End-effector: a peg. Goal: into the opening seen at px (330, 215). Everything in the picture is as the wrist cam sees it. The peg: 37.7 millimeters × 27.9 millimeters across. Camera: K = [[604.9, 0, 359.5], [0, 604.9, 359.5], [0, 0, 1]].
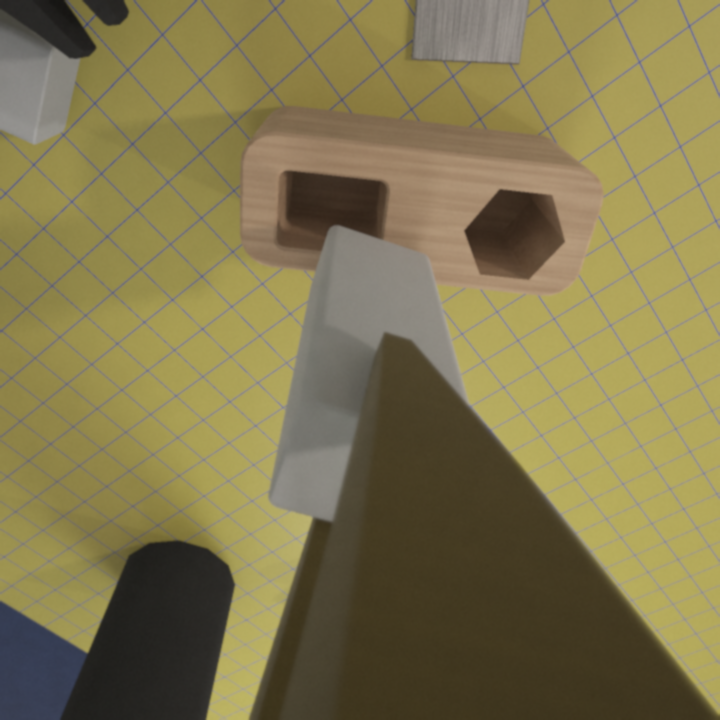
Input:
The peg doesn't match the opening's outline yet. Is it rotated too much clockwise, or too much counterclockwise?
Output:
It's rotated too much clockwise.

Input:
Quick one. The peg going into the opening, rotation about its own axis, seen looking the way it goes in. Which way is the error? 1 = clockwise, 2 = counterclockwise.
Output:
1

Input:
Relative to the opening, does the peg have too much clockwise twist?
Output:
Yes.

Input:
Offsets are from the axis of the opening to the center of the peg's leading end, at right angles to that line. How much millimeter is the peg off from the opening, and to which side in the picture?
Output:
15 mm to the right

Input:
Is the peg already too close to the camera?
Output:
No

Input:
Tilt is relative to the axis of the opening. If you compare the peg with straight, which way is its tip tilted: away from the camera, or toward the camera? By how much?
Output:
Away from the camera, 2 degrees
